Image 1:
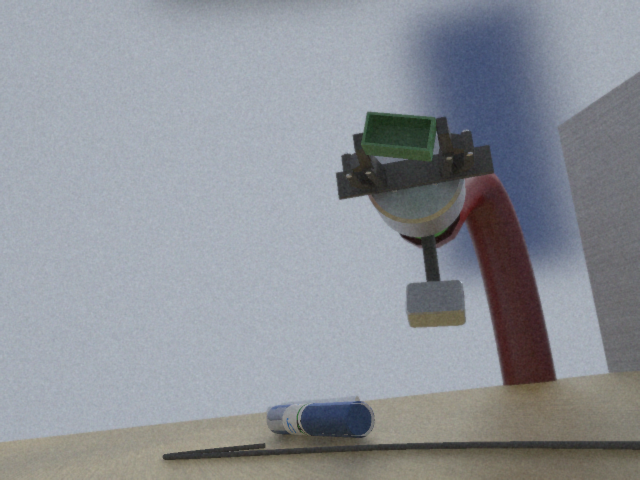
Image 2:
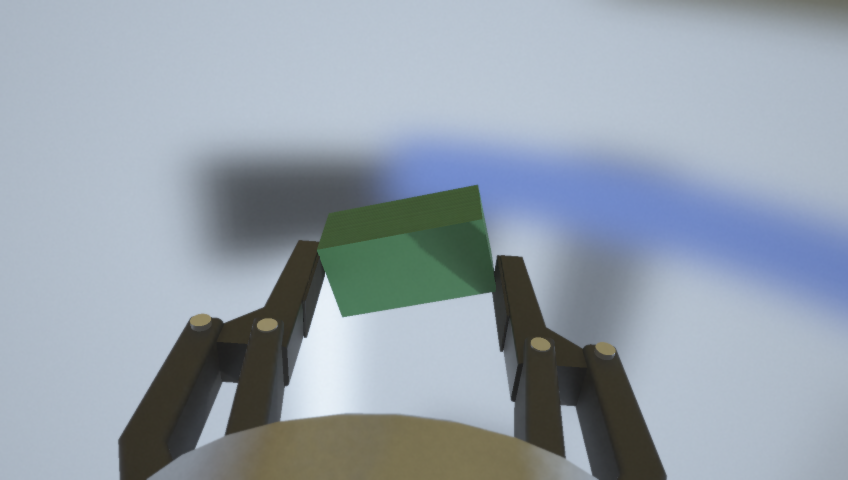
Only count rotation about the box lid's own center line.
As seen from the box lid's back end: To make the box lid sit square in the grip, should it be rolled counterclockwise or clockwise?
Clockwise
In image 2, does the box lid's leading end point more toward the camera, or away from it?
Away
